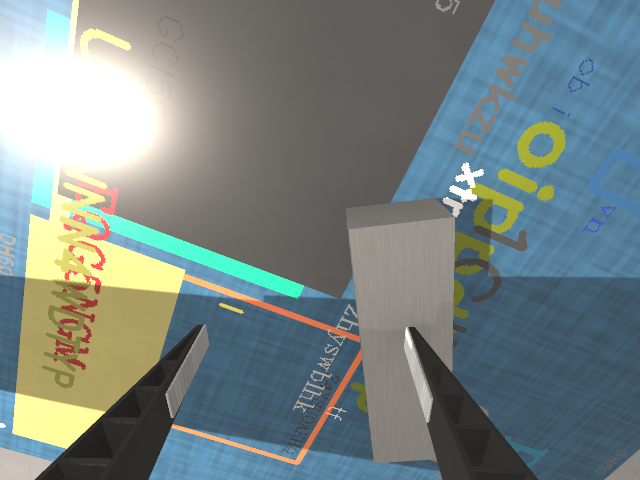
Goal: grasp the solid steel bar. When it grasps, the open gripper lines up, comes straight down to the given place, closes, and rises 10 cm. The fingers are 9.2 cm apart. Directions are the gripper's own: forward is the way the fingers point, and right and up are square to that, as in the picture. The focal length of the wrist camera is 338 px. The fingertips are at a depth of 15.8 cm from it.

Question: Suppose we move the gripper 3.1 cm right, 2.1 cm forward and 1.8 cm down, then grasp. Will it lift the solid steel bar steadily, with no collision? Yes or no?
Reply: Yes

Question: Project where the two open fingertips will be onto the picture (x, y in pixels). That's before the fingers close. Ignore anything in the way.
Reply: [281, 337] and [451, 340]

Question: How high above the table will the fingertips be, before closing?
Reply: 1.1 cm
